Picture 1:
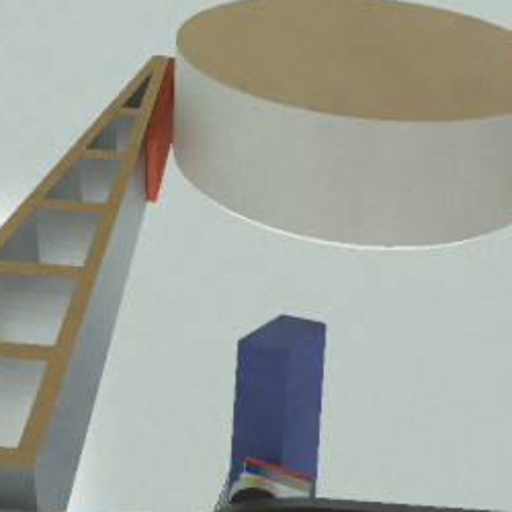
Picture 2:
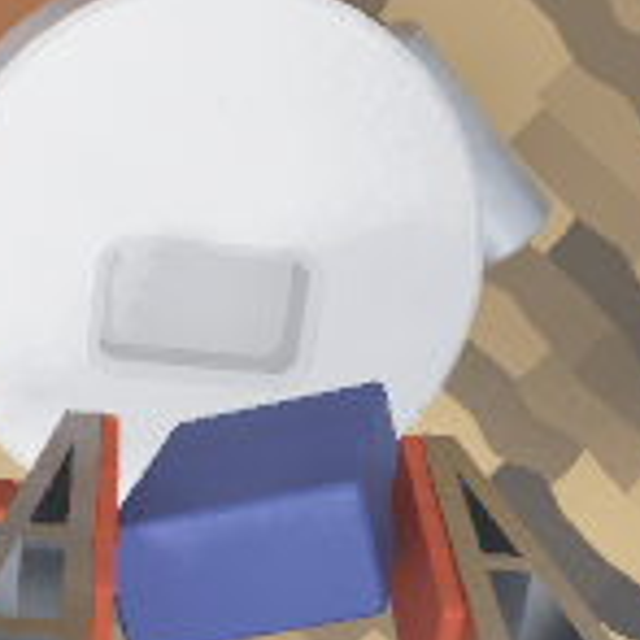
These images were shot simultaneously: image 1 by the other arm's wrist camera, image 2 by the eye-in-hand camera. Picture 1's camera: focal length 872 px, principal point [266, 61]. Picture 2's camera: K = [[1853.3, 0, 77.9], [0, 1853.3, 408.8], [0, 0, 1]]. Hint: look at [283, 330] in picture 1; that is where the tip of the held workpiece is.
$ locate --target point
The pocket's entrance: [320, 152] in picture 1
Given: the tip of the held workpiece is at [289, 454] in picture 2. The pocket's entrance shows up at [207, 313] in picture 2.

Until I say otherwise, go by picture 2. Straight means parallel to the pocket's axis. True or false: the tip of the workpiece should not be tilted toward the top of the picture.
False
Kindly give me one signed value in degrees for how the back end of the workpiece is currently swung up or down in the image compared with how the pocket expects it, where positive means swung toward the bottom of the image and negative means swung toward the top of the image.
-4°
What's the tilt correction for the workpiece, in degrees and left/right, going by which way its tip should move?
19° left
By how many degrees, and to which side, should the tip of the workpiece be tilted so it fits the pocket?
19° to the left
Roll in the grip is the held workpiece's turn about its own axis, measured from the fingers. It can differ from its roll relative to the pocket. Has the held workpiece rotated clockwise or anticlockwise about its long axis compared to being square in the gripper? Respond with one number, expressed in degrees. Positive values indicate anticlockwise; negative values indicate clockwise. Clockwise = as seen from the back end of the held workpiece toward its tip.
19
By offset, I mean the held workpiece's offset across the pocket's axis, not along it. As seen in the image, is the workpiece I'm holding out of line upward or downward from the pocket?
downward
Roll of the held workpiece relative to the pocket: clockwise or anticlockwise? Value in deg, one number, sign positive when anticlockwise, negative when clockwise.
22
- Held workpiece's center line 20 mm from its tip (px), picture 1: [278, 413]
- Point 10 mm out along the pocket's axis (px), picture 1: [316, 192]
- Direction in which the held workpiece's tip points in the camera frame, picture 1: [0.06, -1.00, -0.01]
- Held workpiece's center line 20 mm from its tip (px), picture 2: [270, 501]
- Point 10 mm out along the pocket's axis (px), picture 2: [220, 331]
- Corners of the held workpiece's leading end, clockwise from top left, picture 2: [177, 426], [379, 384], [403, 482], [202, 522]
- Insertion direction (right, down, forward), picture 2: [-0.12, -0.29, 0.95]
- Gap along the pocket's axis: 48 mm
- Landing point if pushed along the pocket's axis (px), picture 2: [211, 346]
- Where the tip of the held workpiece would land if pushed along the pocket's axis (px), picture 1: [299, 147]
